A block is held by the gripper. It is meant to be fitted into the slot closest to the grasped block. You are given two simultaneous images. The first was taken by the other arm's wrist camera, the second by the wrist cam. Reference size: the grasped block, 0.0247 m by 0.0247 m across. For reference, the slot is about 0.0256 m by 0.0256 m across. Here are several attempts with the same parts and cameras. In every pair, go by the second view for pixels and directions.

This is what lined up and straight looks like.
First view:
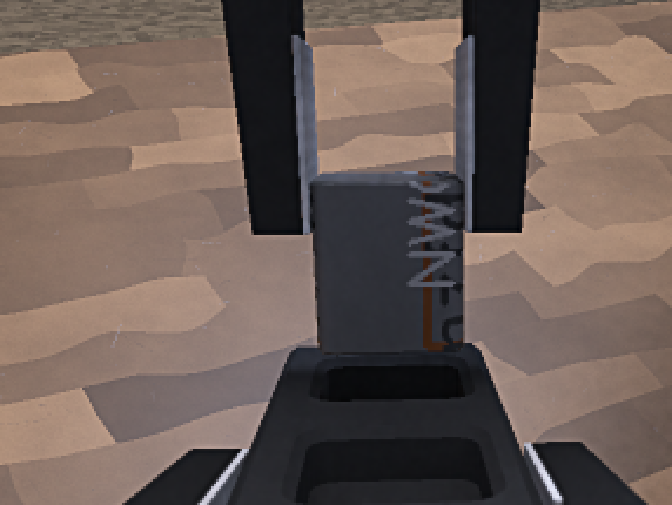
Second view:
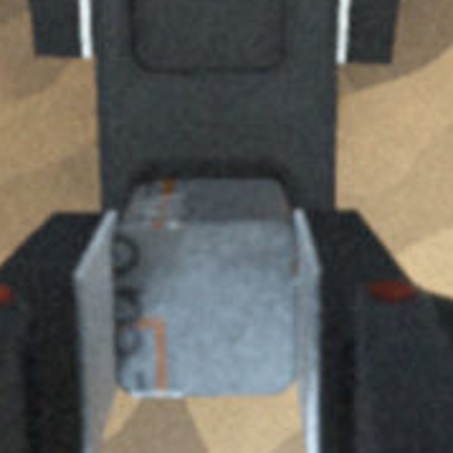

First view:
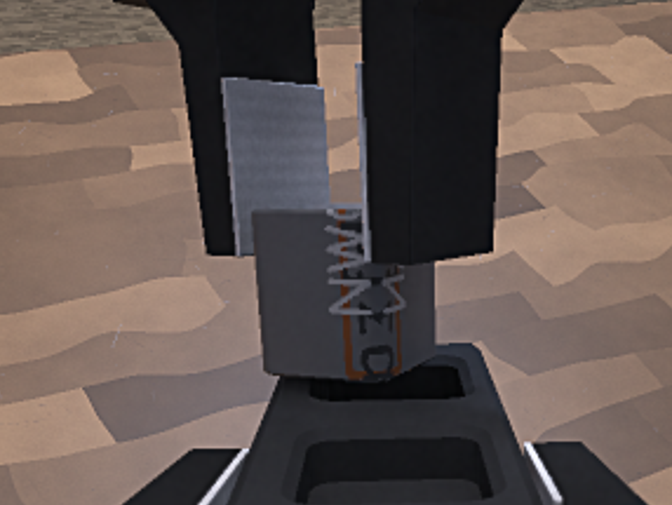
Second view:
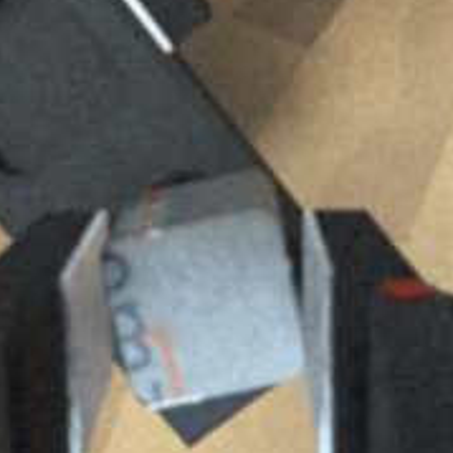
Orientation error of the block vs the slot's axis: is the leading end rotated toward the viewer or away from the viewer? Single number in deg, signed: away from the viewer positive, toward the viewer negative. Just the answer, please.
-1

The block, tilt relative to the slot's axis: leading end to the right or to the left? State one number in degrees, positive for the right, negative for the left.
-3

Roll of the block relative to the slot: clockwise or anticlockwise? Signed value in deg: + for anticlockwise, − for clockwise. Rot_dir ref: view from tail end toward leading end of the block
-26
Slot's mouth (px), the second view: (179, 276)
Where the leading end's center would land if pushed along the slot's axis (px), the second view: (211, 250)
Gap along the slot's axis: 2.3 mm
